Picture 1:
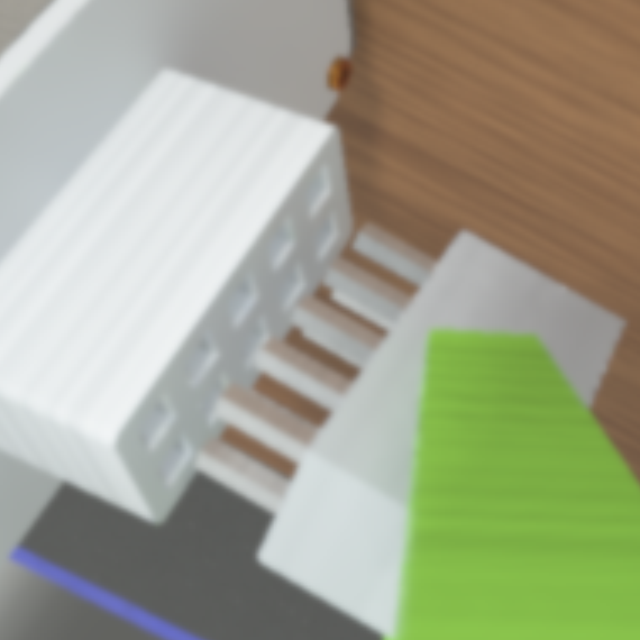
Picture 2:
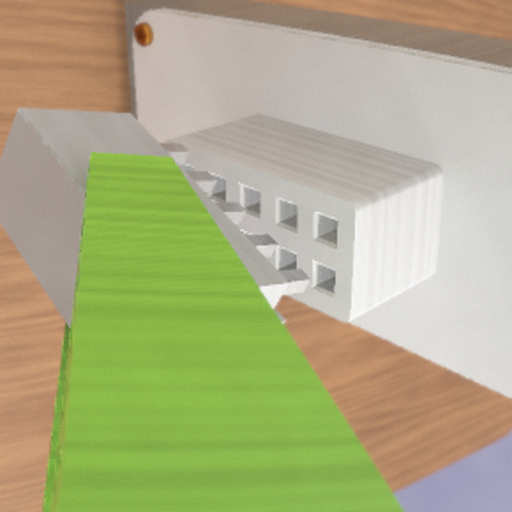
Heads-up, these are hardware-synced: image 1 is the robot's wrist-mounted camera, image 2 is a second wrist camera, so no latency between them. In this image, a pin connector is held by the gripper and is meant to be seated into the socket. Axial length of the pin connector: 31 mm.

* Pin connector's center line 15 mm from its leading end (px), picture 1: (411, 405)

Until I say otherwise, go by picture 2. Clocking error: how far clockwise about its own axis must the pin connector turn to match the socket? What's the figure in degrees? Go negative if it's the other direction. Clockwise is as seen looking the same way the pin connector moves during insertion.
-21.8

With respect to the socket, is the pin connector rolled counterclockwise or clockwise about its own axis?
Clockwise

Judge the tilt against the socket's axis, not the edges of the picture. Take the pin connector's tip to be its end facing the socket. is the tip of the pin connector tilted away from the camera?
yes

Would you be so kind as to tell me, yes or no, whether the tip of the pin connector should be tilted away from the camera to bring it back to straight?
No
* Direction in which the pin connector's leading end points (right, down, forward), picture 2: [0.81, 0.00, 0.58]
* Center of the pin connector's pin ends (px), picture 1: (287, 334)

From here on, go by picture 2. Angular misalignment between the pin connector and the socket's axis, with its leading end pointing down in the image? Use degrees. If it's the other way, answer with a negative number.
12.3

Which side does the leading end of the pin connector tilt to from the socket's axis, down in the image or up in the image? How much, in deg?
Down, 12.3°
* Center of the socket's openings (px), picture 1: (249, 321)
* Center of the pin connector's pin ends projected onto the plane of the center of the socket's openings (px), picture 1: (250, 319)
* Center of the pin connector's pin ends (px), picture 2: (227, 233)

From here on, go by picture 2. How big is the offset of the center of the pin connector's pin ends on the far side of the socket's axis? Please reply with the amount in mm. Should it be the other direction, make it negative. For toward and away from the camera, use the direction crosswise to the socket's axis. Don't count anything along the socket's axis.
0.3

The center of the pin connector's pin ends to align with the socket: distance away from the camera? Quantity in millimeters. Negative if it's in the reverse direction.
-0.3
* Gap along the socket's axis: 4.6 mm
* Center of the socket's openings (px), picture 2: (250, 224)
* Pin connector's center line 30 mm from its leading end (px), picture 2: (68, 242)
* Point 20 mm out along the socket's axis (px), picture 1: (418, 390)
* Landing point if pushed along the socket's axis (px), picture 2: (249, 224)
